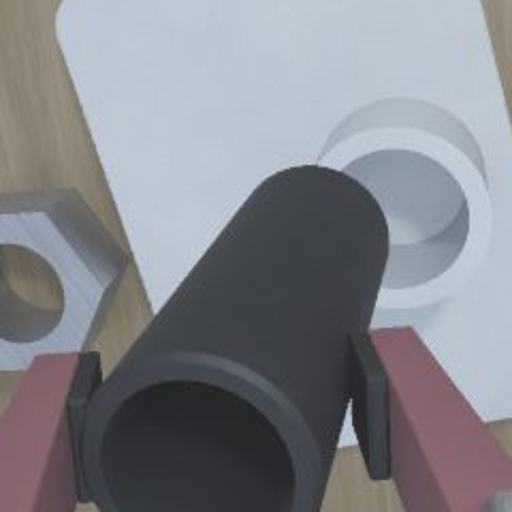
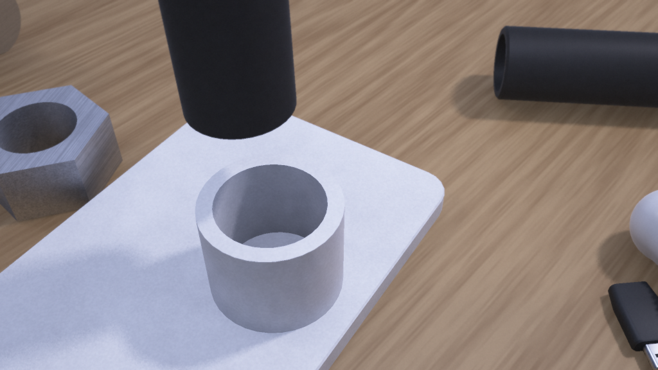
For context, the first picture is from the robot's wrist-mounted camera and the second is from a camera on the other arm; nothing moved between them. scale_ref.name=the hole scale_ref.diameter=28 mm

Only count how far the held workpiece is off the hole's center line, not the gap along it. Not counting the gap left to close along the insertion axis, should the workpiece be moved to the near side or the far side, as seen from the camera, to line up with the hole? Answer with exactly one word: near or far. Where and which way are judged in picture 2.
near

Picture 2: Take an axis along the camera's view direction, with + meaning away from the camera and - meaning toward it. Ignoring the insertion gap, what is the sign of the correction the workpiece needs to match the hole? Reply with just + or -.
-

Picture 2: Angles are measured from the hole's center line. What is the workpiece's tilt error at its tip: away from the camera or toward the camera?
The tip is off by 2.1° toward the camera.

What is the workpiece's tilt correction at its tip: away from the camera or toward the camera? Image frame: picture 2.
The tip needs 2.1° away from the camera.

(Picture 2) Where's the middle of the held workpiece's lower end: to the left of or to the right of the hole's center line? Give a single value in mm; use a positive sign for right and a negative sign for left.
-5

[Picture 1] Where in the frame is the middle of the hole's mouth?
(394, 220)

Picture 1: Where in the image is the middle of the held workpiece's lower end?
(312, 239)

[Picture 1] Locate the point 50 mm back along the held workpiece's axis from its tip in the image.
(247, 369)

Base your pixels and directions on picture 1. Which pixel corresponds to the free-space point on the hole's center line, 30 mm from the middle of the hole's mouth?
(386, 277)

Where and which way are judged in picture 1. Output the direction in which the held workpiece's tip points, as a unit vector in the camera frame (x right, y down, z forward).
[0.25, -0.30, 0.92]

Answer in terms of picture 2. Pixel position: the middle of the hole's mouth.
(270, 203)

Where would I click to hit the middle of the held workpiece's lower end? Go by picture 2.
(240, 103)

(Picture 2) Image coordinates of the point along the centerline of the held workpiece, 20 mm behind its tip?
(228, 27)

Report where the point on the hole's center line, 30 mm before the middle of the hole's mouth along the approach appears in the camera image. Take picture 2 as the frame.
(261, 105)

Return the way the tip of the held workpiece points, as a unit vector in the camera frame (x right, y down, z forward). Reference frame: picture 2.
[0.03, 0.73, 0.68]

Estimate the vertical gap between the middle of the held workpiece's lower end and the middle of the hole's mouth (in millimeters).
21 mm

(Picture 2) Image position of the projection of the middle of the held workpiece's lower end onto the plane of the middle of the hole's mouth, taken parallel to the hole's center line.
(248, 170)

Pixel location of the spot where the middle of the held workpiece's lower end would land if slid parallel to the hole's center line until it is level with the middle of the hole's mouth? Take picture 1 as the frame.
(325, 203)

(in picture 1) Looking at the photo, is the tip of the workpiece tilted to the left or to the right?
To the right.

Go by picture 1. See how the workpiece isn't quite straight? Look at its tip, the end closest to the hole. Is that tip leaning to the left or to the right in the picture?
Right
